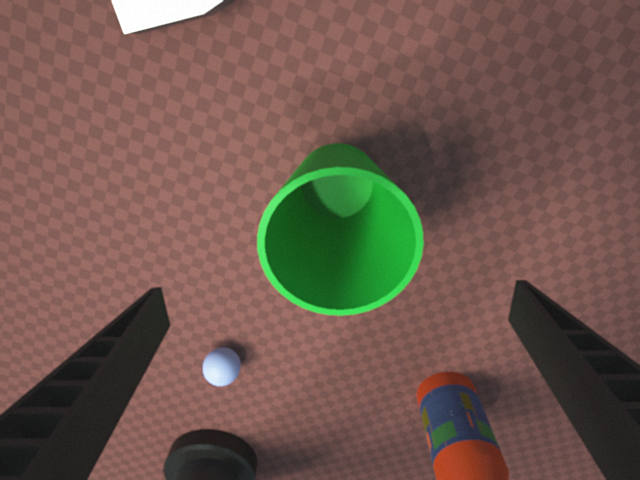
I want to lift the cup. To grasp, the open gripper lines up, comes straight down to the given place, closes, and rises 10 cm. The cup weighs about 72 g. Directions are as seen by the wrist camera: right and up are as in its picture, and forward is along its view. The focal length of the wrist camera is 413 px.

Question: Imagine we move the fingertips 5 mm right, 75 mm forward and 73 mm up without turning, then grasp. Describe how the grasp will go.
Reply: The fingers miss it, and close on air.
